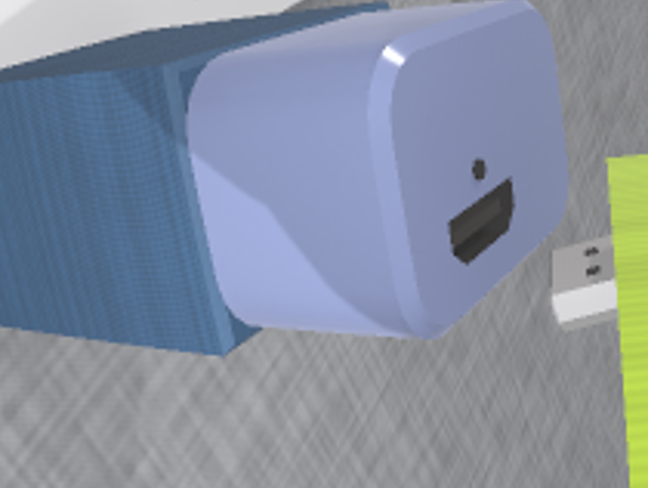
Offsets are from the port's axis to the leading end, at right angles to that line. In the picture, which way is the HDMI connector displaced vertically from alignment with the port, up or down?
Down
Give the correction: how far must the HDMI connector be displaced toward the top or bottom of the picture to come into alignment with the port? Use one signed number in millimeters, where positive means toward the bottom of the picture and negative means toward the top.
-6.7 mm
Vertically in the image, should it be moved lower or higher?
Higher
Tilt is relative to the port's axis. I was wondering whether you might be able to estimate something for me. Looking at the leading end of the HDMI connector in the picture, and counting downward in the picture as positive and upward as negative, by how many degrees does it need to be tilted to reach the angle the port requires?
-15.8°
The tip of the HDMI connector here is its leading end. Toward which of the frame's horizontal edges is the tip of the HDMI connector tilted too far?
Toward the bottom edge
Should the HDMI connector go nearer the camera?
Yes
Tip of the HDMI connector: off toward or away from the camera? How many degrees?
Toward, 16.6°
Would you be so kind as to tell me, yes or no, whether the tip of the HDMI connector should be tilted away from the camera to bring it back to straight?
Yes
